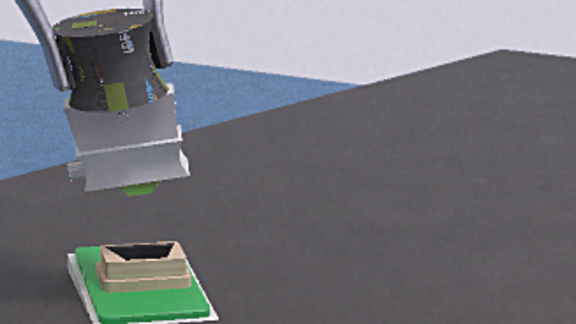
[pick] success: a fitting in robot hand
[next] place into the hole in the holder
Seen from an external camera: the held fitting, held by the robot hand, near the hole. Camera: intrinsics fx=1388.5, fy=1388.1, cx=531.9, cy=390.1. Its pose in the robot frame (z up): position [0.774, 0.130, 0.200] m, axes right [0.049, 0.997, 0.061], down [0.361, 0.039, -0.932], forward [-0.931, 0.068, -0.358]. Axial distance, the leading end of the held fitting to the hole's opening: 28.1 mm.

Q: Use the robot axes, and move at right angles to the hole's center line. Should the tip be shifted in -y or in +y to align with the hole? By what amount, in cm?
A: +y, 0.10 cm
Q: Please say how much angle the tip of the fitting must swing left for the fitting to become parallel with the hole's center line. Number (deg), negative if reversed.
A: 10
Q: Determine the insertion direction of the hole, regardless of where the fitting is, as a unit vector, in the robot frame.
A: [-0.10, -0.04, -0.99]
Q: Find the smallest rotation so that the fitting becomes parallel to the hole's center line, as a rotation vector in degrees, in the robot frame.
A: [-10, -3, 1]
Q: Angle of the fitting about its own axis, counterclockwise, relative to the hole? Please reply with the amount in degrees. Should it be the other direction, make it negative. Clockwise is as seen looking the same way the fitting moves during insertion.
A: -9
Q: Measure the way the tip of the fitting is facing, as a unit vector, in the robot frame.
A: [-0.16, 0.13, -0.98]
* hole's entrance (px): (143, 251)
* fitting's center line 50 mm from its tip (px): (116, 82)
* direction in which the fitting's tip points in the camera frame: [0.07, 0.86, 0.51]
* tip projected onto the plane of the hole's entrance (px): (141, 250)
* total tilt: 11°
